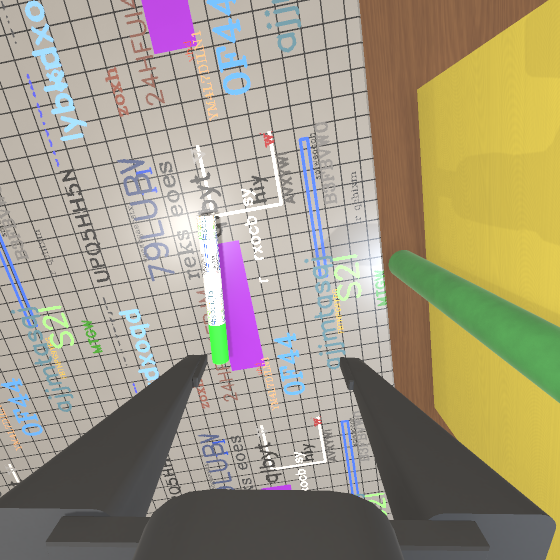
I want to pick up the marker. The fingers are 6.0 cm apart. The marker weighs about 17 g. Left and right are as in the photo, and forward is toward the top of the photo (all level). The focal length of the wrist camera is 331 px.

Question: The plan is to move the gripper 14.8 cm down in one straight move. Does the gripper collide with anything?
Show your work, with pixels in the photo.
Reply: Path of the gripper's tip: [273, 359] to [275, 274]
Height above the table: 16.4 cm to 1.6 cm
Nothing is in the way.
Answer: No.

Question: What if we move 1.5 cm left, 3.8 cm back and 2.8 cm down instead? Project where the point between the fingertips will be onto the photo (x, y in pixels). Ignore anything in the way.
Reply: [248, 393]

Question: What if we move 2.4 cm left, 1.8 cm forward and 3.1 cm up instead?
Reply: [204, 358]

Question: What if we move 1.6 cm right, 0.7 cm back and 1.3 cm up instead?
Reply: [311, 390]

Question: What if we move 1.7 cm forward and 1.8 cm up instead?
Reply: [273, 342]

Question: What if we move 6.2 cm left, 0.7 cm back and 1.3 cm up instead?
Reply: [126, 389]

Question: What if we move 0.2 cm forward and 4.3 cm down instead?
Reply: [275, 318]

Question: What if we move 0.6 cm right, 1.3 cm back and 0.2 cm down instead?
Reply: [286, 382]

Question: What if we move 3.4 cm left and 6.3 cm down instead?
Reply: [221, 309]
